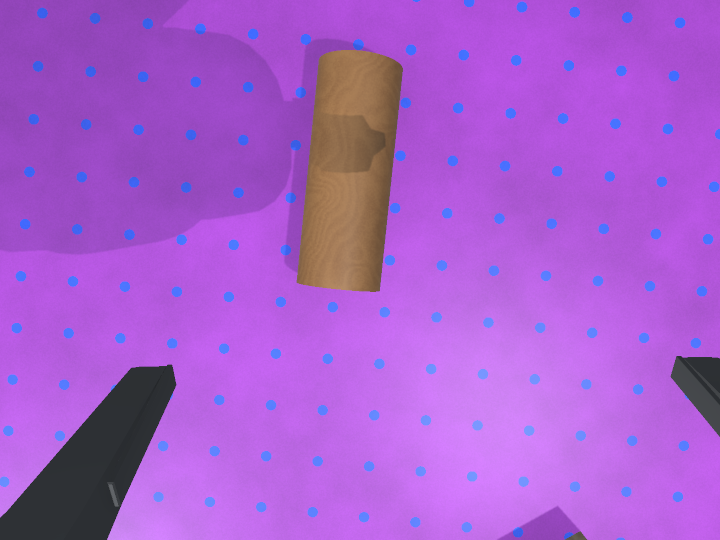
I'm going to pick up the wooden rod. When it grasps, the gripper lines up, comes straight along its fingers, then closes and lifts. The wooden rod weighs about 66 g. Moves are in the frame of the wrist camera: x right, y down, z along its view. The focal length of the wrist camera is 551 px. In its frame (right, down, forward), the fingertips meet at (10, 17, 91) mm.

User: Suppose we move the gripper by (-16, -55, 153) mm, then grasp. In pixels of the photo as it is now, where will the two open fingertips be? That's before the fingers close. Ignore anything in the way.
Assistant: (255, 183) and (440, 180)

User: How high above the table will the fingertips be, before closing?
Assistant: 22 mm

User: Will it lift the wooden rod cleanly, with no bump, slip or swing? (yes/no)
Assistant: yes
